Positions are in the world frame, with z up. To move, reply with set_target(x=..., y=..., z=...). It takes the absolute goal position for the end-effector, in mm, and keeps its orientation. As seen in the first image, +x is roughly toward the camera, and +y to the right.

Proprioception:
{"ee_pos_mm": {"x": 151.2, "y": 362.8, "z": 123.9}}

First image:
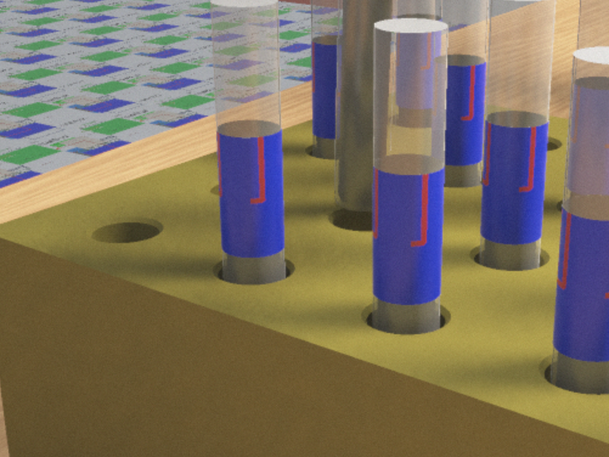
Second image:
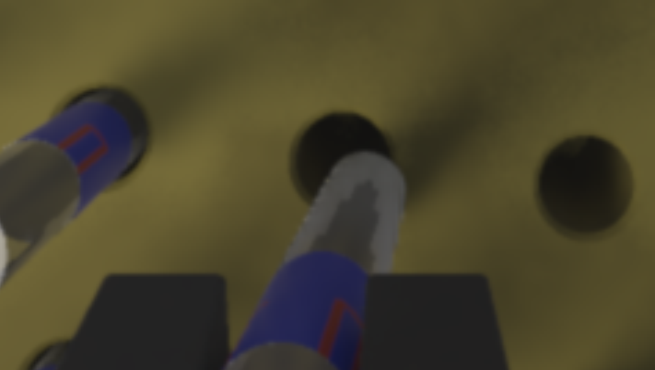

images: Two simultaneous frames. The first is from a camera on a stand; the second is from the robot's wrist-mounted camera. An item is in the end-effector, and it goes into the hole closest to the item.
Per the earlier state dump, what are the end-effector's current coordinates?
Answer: {"x": 151.2, "y": 362.8, "z": 123.9}
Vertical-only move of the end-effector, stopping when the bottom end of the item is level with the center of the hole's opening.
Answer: set_target(x=151.2, y=362.8, z=122.3)
